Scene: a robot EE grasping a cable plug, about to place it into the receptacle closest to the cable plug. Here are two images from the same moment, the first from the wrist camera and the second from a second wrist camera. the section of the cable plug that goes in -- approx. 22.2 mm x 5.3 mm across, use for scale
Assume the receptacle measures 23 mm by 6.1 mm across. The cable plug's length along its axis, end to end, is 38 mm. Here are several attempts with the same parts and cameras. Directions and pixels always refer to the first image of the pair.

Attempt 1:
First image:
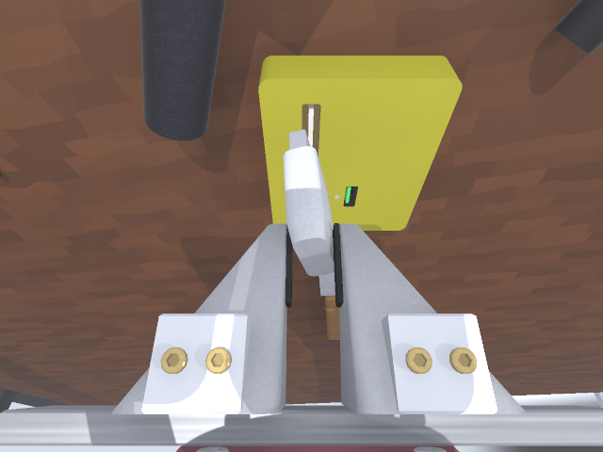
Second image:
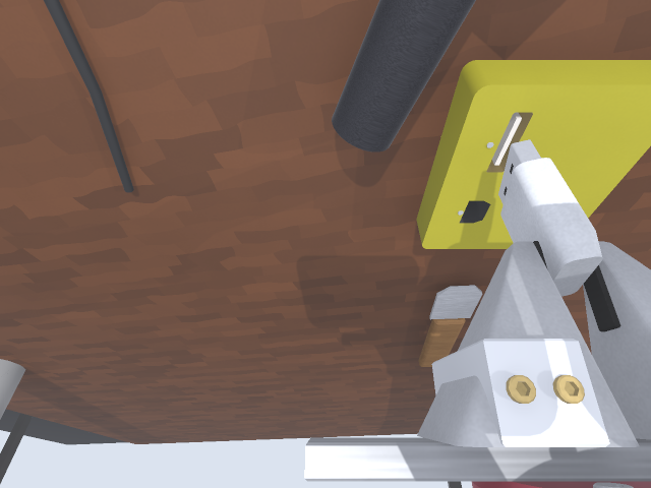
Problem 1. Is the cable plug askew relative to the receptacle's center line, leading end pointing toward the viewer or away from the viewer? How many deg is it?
4 degrees toward

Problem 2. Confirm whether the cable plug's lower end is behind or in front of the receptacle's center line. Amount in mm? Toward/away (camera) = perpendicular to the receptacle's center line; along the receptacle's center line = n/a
0.5 mm behind

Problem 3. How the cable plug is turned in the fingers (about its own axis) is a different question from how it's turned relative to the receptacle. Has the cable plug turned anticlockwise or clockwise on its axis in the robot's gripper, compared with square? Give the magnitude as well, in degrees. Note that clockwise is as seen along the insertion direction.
14 degrees anticlockwise

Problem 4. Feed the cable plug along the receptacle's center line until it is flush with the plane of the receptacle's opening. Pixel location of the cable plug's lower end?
[304, 135]

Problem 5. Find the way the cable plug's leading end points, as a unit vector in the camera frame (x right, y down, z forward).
[-0.07, -0.82, 0.56]

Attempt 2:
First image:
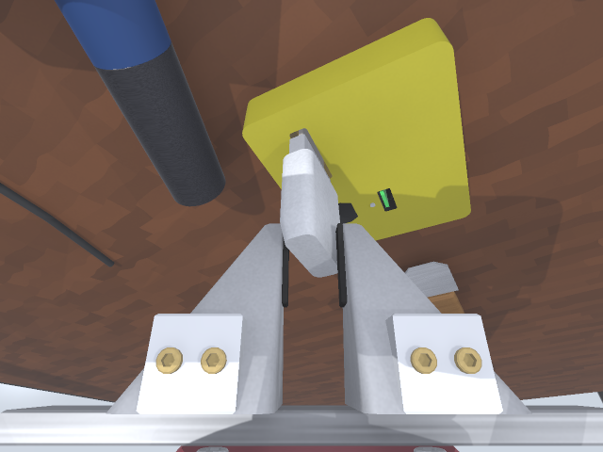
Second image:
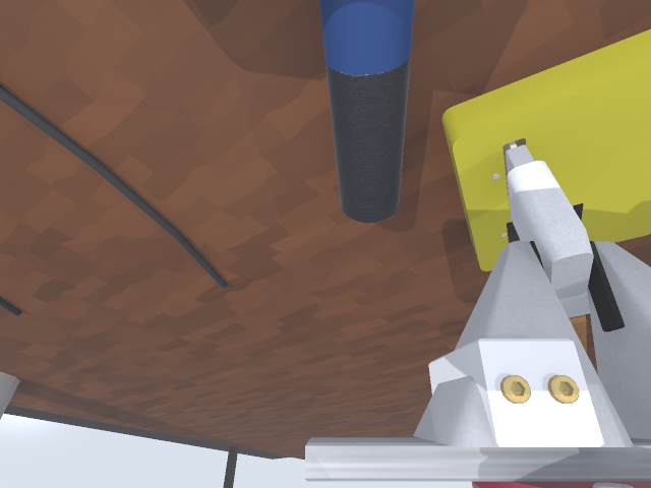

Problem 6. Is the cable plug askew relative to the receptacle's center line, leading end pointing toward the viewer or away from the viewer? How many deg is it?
0 degrees

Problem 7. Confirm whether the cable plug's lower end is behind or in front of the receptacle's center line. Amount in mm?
0.1 mm behind

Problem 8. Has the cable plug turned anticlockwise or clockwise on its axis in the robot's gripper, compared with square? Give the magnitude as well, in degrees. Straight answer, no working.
26 degrees anticlockwise

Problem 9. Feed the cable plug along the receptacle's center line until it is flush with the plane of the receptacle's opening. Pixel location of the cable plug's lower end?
[311, 157]

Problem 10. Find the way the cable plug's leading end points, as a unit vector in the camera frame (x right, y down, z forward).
[0.00, -0.78, 0.62]

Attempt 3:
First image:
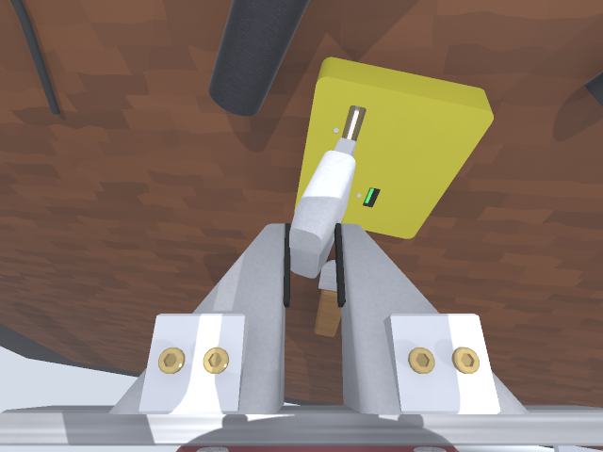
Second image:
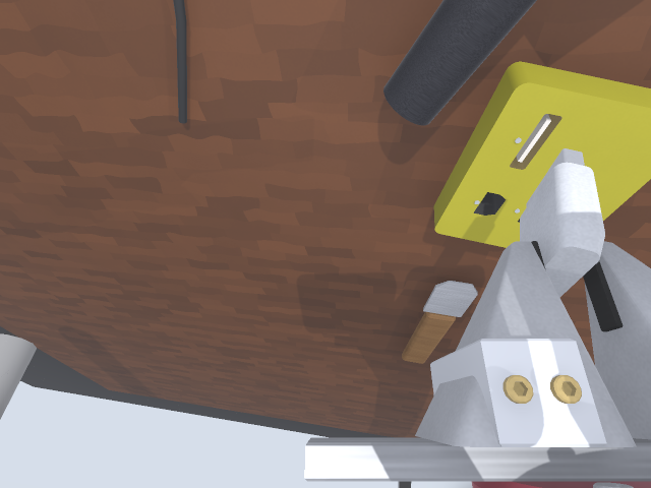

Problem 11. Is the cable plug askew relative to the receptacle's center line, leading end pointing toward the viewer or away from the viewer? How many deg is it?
1 degree away

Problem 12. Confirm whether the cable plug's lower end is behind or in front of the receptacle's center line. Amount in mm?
3.9 mm in front

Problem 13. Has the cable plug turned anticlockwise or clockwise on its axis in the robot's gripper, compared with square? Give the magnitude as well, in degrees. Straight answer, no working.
2 degrees clockwise

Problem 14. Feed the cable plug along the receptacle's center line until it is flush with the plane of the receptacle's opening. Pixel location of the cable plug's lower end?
[348, 124]

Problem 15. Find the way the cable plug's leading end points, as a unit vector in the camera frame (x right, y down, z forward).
[0.35, -0.72, 0.60]
